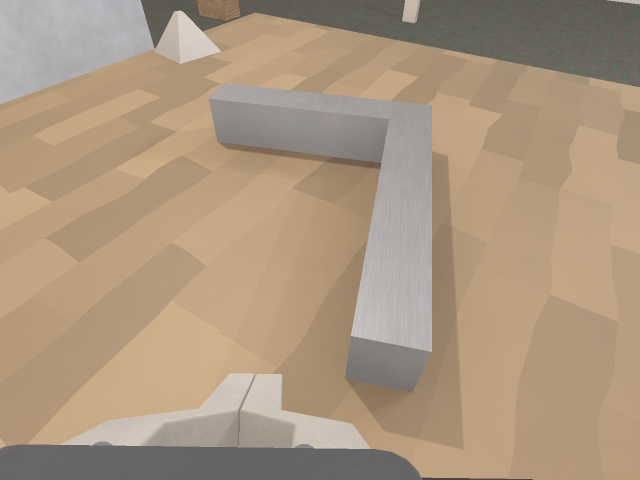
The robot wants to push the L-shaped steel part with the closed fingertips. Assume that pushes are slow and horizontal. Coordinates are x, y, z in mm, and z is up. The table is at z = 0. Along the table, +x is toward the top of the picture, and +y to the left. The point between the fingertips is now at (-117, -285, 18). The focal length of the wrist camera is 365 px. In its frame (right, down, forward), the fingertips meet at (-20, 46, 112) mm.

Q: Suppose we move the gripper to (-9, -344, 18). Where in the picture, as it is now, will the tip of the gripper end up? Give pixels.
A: (395, 181)

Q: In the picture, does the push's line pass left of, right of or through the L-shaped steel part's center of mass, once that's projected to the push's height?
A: Right of it

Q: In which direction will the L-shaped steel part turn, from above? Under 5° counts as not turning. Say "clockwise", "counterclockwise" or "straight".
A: counterclockwise

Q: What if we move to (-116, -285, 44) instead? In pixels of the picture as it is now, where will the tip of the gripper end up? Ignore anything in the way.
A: (244, 344)

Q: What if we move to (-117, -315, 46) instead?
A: (358, 346)
